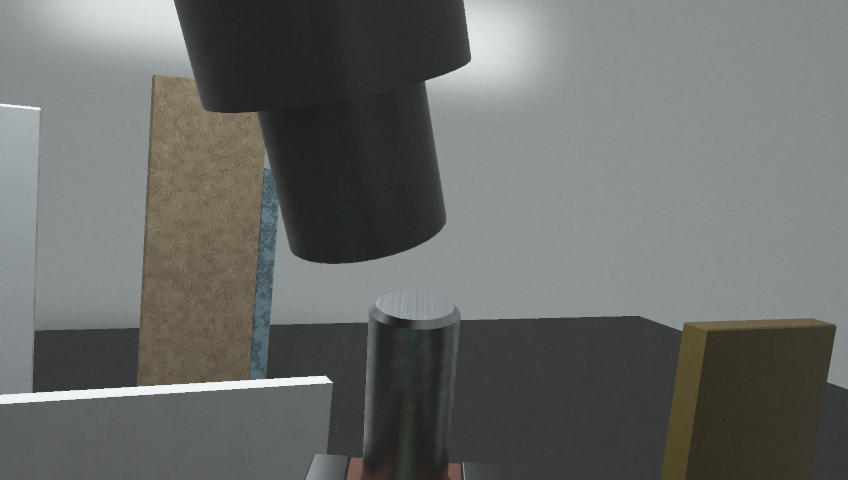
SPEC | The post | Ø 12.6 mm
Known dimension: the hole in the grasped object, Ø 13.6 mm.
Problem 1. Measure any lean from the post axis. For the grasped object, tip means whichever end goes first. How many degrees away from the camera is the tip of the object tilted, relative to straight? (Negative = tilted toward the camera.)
4°
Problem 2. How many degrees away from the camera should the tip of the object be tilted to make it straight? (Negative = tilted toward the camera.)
-4°
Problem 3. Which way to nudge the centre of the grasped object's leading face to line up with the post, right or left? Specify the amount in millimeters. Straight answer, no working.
6.5 mm right
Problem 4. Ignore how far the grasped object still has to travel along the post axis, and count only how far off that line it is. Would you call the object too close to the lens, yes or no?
Yes
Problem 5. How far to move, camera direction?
4.3 mm away from the camera.
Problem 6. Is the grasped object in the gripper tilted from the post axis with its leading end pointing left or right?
Right
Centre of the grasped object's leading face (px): [368, 232]
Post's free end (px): [415, 304]
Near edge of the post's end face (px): [415, 320]
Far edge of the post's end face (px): [414, 290]
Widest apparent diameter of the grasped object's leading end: 159 px
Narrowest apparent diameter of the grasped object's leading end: 52 px
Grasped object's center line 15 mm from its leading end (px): [345, 115]
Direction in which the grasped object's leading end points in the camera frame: [0.16, 0.92, 0.35]
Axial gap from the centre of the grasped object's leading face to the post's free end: 11.2 mm
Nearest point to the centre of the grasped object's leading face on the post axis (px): [419, 225]
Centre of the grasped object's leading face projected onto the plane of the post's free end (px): [365, 314]
